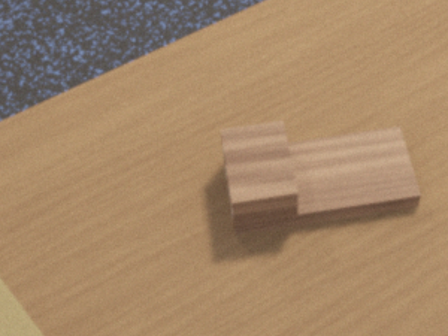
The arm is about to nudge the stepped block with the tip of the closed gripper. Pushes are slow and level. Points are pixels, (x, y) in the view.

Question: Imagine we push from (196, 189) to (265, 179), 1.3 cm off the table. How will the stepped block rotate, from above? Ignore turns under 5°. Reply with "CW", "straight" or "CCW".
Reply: straight
